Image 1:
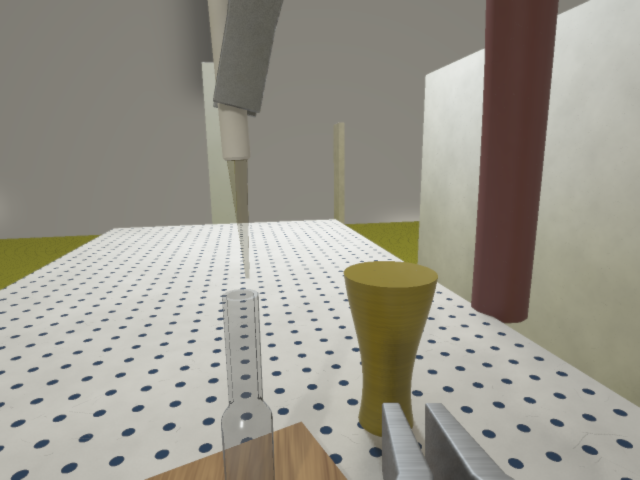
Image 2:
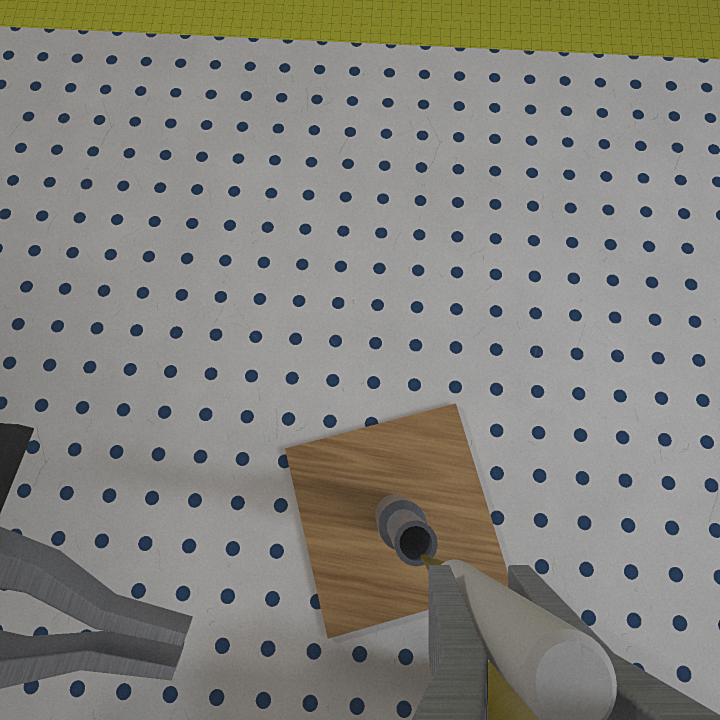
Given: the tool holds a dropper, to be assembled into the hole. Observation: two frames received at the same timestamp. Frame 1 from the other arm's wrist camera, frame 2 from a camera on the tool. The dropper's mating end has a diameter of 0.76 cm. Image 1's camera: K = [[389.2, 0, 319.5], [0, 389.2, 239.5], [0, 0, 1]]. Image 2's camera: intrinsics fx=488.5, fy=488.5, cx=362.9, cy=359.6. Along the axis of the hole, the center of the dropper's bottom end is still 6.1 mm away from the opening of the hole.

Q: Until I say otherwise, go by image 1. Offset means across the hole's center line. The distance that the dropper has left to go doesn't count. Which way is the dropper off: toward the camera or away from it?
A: Away from the camera, 1.7 mm.

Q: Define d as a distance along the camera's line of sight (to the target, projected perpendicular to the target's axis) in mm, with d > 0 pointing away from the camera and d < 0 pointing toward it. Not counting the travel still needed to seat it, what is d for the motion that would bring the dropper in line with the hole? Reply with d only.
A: -1.7

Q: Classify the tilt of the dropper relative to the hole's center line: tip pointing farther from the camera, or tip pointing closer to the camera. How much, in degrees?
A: 2.0° closer

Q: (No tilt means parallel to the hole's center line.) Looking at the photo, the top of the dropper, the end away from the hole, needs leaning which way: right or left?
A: right

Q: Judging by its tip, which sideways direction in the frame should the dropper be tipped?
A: Left

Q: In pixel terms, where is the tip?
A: (247, 278)

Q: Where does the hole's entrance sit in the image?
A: (240, 294)

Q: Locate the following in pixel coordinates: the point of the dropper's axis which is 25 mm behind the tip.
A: (242, 215)

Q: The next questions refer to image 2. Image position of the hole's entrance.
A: (415, 543)

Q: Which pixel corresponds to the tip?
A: (422, 556)

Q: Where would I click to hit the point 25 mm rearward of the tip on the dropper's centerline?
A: (437, 569)

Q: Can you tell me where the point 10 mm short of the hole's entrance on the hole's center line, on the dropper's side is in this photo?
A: (419, 547)

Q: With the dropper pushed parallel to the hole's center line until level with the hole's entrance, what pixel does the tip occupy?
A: (420, 553)

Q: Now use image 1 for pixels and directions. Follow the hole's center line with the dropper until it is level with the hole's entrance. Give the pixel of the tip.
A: (248, 292)
